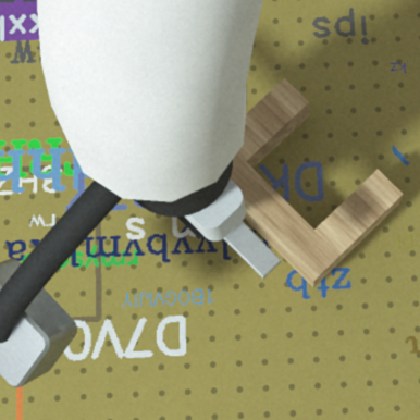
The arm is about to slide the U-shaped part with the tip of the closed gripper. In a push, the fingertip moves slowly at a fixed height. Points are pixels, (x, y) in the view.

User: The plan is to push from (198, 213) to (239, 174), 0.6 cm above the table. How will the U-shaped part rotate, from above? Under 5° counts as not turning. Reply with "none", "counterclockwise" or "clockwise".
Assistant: clockwise
